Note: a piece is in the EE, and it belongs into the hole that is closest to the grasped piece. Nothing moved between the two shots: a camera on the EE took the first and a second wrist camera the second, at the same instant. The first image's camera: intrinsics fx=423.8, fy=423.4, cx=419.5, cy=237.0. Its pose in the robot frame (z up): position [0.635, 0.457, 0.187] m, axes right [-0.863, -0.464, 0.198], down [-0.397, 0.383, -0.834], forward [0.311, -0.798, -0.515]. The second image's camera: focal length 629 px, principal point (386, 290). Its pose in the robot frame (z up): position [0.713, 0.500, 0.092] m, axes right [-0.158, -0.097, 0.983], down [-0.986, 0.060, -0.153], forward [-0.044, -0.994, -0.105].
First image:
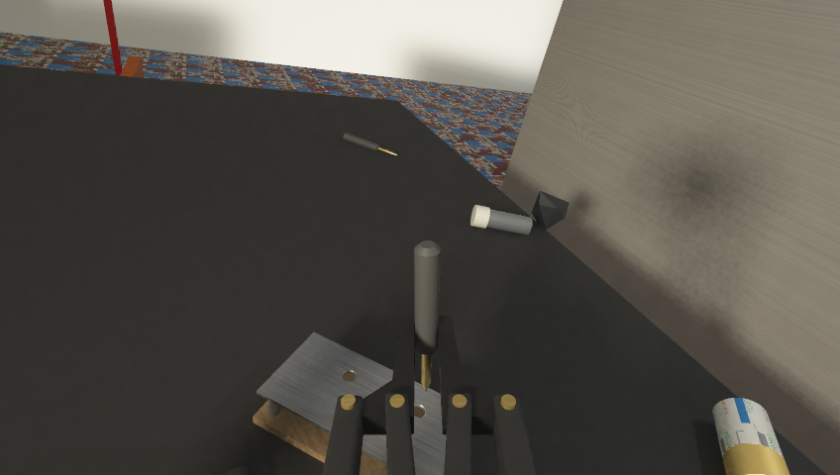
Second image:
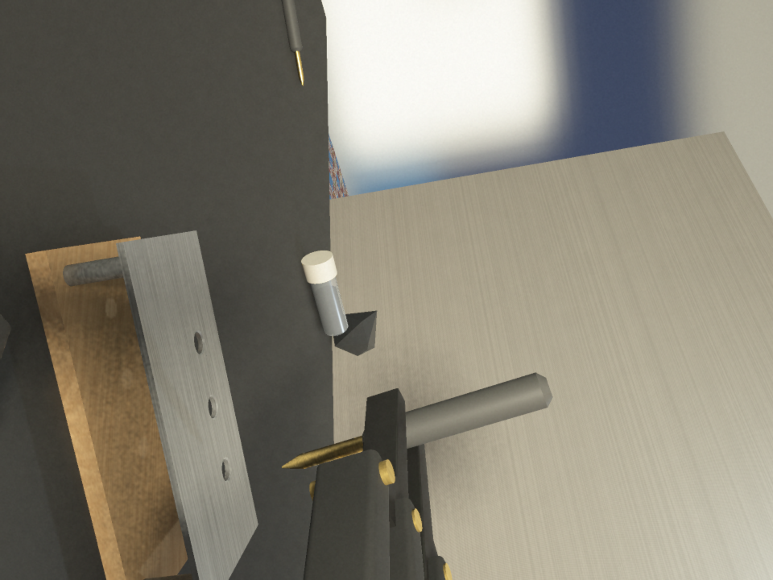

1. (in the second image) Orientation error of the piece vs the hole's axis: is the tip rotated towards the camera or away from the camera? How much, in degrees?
Away, 8 degrees
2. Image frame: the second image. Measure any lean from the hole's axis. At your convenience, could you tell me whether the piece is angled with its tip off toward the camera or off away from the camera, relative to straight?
Away
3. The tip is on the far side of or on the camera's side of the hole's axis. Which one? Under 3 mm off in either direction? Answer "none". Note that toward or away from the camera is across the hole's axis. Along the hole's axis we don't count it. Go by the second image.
none
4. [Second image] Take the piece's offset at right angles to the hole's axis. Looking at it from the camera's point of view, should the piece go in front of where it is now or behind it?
behind
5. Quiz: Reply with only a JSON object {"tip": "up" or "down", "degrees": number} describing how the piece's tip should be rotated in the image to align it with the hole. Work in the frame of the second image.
{"tip": "up", "degrees": 8}
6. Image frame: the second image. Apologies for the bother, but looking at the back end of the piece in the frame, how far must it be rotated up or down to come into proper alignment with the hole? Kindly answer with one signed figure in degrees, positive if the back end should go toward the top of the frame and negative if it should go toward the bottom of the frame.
-8°
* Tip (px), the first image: (425, 391)
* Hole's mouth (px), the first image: (418, 410)
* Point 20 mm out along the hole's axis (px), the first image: (428, 381)
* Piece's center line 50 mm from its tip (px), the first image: (426, 300)
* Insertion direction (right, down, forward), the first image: [-0.20, 0.83, 0.52]
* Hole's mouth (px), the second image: (226, 469)
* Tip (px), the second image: (282, 467)
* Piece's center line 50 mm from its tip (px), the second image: (456, 415)
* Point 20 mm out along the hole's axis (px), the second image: (296, 460)
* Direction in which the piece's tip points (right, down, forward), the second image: [-0.93, 0.32, 0.19]
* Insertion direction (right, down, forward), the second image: [-0.98, 0.15, 0.11]
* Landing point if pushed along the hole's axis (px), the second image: (224, 474)
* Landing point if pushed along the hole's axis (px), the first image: (418, 414)
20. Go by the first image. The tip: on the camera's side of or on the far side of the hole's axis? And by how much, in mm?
Camera's side, 2.0 mm
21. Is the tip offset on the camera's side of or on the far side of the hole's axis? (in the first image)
Camera's side
